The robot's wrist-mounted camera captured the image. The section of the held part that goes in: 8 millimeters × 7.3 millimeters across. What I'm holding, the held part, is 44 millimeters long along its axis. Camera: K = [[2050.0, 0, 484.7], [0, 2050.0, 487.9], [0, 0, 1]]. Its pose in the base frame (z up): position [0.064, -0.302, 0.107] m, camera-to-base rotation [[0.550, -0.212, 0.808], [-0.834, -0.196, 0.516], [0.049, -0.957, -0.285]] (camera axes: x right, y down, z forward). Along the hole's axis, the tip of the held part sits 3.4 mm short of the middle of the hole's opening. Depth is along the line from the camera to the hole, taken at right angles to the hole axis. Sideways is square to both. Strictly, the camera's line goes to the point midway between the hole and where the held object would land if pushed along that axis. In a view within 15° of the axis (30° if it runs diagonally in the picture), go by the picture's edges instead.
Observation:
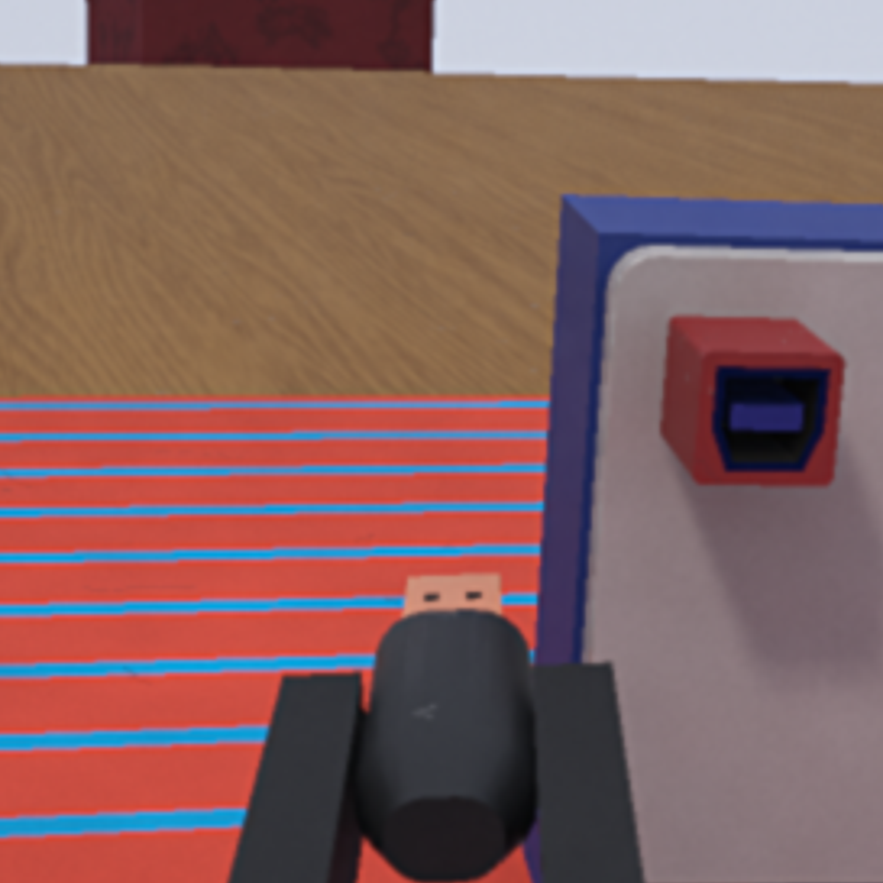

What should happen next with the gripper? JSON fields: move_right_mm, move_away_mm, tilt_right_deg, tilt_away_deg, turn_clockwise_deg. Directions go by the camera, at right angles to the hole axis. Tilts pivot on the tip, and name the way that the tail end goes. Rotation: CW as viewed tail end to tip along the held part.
{"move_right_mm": 32.1, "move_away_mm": 0.1, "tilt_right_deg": 6, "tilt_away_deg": 4, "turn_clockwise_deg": 5}
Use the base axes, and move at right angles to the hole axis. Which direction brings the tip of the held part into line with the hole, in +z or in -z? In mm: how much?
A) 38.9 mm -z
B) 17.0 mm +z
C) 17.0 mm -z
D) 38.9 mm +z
B
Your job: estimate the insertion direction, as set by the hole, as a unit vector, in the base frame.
[0.77, 0.64, 0.00]
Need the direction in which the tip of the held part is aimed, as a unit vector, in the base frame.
[0.84, 0.55, 0.00]
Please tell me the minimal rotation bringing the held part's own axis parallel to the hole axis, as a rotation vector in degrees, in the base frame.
[0, 0, 7]
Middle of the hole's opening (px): [768, 419]
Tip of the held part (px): [456, 613]
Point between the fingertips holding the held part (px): [450, 722]
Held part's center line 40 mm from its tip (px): [445, 815]
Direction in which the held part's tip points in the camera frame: [0.01, -0.29, 0.96]
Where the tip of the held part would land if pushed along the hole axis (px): [452, 600]
